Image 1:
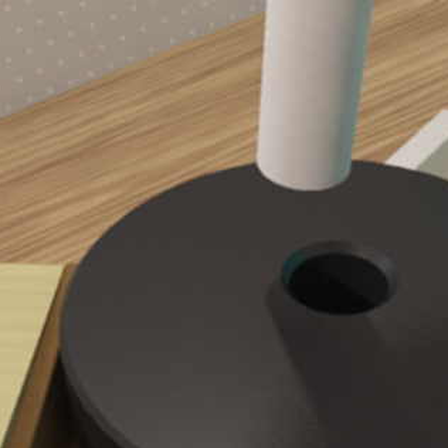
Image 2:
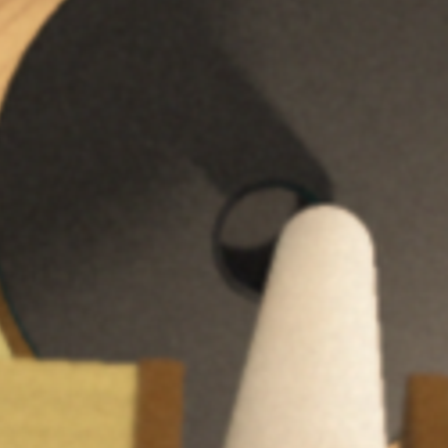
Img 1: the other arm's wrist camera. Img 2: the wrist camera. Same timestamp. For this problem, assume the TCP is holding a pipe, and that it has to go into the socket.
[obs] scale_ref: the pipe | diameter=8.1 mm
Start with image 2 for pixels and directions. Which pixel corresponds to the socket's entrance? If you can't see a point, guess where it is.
(273, 243)
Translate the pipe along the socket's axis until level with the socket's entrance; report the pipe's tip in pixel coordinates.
(318, 240)
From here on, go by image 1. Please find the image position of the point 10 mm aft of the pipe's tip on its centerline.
(314, 56)
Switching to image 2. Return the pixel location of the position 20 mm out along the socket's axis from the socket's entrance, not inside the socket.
(281, 270)
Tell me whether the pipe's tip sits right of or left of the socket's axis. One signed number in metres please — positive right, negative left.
0.0039
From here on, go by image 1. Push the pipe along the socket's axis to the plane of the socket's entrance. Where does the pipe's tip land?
(300, 266)
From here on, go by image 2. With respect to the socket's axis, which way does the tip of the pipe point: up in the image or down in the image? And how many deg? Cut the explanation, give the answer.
0.0°
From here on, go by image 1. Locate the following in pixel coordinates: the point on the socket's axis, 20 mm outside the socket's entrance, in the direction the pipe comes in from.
(352, 79)
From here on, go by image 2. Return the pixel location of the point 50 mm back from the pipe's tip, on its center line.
(316, 341)
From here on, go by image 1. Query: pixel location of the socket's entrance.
(339, 276)
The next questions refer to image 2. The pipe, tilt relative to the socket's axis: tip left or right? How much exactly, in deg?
right, 3.6°
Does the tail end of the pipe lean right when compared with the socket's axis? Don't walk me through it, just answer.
no
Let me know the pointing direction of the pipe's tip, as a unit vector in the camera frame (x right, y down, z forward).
[0.02, -0.25, 0.97]
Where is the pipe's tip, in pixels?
(324, 255)
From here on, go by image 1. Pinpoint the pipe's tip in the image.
(303, 162)
